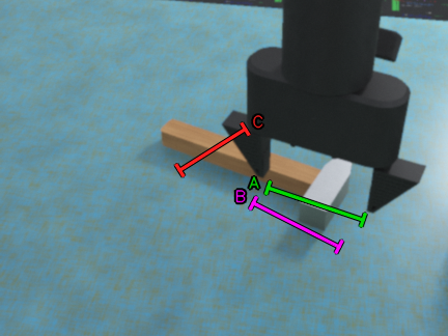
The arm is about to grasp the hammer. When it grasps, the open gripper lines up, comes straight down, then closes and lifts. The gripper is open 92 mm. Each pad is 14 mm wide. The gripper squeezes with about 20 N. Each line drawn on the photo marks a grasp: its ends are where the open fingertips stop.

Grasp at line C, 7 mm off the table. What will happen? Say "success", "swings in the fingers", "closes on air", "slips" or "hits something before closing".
swings in the fingers
